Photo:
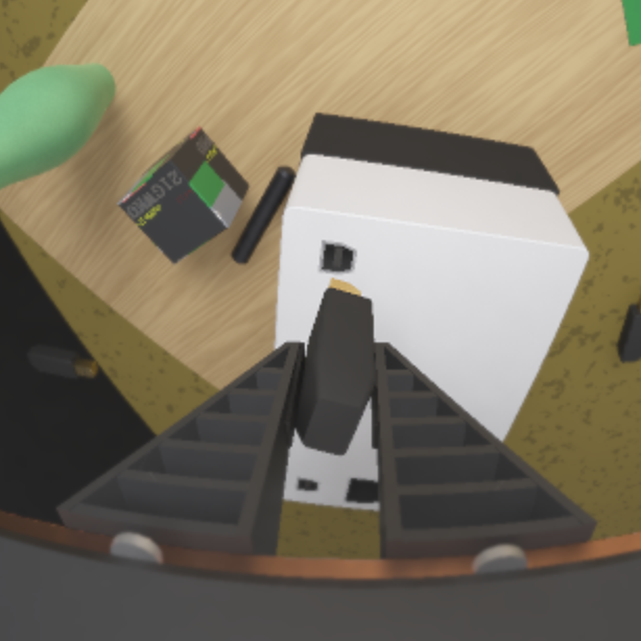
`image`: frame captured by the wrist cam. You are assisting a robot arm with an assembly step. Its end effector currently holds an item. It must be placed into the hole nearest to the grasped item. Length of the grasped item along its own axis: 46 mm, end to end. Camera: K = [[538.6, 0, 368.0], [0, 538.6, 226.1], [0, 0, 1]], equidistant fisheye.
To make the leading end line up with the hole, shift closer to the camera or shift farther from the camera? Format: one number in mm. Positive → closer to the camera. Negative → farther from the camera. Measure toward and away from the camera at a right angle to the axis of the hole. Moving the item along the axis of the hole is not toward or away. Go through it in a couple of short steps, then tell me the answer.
Leading end at (341, 297), hole at (337, 258)
Gap along the axis ≈ 27.5 mm
Pushed straight in, it lands at (348, 234)
Its miss has a component of 25.8 px closer to the camera
Scale that way ≈ 3.09 px/mm
Offset = 25.8 / 3.09 = 8.3 mm
Final answer: -8.3
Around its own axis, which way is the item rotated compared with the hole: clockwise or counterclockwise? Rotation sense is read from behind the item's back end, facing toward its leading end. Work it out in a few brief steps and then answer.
Across its leading end, its midline runs from (326, 292) to (357, 301)
Matched to the hole, that would run from (325, 294) to (357, 299)
So it's rolled about 10° clockwise
Final answer: Clockwise
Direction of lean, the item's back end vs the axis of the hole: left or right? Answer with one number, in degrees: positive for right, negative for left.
+1
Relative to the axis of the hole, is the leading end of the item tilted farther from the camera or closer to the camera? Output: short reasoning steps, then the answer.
If it were straight, the item would be seen about 38° from end-on
It's seen about 26° from end-on
Its back end leans 38 - 26 = 12° closer to the camera, so its leading end points farther from the camera
Final answer: Farther
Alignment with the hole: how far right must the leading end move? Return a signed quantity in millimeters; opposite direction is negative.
-2.1
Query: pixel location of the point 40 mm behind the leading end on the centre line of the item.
(333, 404)
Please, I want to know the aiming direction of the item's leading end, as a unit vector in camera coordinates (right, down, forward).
[-0.01, -0.31, 0.95]
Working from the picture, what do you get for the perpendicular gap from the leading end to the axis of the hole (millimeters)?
8.6 mm
